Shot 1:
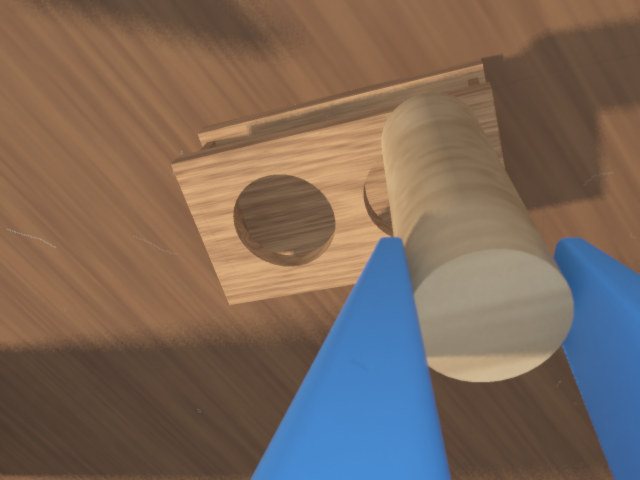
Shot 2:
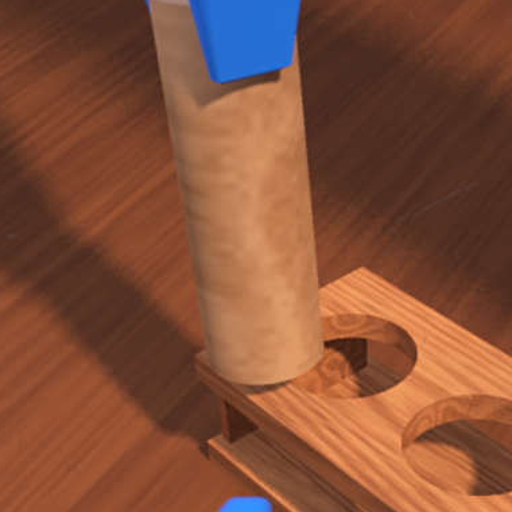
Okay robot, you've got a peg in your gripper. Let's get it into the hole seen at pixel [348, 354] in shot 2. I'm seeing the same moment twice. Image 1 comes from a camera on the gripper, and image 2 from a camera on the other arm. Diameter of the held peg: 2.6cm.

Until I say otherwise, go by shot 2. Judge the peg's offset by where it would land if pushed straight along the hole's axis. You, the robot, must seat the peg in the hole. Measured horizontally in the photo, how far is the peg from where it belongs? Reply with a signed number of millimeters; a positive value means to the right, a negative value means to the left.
-18.4 mm
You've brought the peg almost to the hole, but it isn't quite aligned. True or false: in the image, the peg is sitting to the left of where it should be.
True
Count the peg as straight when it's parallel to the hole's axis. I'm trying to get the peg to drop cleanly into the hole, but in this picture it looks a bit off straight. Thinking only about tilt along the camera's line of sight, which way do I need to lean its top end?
Toward the camera
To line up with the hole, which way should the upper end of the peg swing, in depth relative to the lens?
Toward the lens
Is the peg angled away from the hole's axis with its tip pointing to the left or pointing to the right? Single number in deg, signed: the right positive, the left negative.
1.4
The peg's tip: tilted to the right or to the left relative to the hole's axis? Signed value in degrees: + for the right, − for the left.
1.4
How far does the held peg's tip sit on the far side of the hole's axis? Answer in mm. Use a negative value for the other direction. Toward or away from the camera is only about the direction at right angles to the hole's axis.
-5.1
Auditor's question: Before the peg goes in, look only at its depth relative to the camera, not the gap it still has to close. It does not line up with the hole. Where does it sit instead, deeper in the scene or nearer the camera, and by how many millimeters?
Nearer the camera, 5.1 mm
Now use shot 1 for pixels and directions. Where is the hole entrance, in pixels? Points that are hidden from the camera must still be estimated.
(418, 195)
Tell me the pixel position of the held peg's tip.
(430, 140)
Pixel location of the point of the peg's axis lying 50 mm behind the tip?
(460, 232)
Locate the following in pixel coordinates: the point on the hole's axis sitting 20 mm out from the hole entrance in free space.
(418, 227)
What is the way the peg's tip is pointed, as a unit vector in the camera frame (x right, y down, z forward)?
[0.03, -0.50, 0.87]
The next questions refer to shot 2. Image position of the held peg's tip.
(265, 351)
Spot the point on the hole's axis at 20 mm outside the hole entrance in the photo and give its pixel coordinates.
(345, 280)
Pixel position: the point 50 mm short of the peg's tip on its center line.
(237, 133)
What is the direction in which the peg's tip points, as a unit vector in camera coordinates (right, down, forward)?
[0.10, 0.77, 0.63]
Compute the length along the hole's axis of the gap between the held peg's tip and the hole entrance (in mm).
6.3 mm
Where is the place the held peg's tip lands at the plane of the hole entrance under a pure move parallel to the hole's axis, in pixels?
(267, 374)
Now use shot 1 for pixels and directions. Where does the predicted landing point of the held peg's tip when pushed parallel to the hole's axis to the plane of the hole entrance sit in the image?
(430, 132)
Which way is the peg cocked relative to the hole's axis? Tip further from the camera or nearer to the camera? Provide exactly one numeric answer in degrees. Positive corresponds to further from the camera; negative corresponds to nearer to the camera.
-1.2
